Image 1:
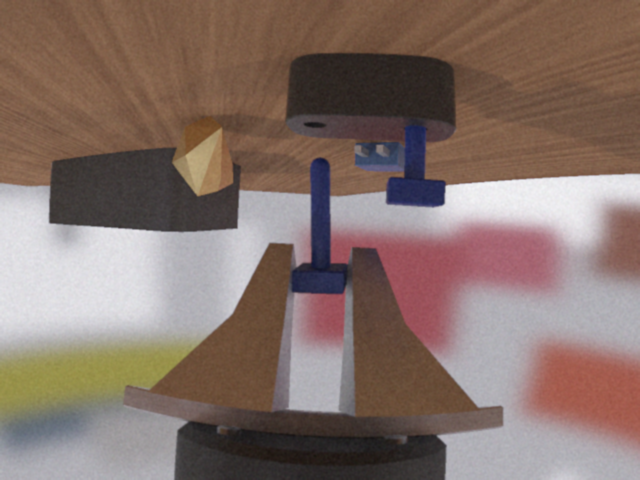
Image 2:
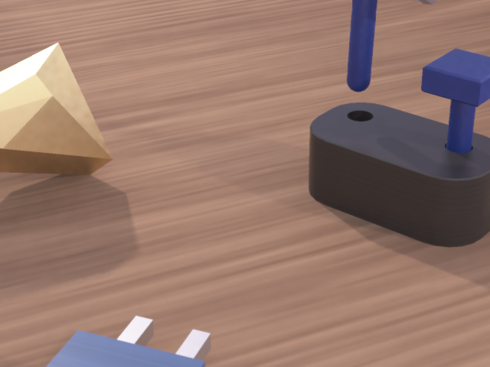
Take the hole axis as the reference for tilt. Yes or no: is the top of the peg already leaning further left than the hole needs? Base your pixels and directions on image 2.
no
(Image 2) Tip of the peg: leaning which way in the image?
Left
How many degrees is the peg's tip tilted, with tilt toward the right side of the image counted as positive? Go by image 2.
-2°
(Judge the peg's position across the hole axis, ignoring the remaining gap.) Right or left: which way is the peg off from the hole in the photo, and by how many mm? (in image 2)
Left, 0.9 mm
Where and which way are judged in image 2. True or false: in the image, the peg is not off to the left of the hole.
False
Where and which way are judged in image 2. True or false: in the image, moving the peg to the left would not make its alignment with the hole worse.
False
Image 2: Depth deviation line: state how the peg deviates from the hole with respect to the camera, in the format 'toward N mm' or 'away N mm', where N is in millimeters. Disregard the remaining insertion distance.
toward 3.9 mm
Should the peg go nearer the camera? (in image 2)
No
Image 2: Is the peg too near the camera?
Yes
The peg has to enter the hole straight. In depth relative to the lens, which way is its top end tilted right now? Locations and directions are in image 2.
Toward the lens
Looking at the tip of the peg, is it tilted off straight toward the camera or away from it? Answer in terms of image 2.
Away
